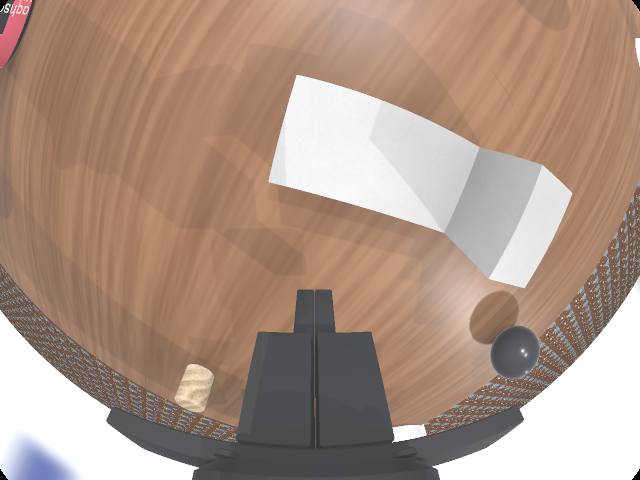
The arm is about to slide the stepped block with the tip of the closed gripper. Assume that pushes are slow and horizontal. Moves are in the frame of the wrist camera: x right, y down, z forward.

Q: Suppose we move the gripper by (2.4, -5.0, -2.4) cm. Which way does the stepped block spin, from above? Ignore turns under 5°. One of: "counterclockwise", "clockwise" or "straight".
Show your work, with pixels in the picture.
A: The push goes from (314, 296) to (380, 169).
In the picture, it goes mostly up.
The center of mass is at (433, 177). Projected to the push's height, it's at (425, 173).
The push's line passes left of the center of mass.
Pushing up, left of the center of mass, turns it clockwise.
Answer: clockwise
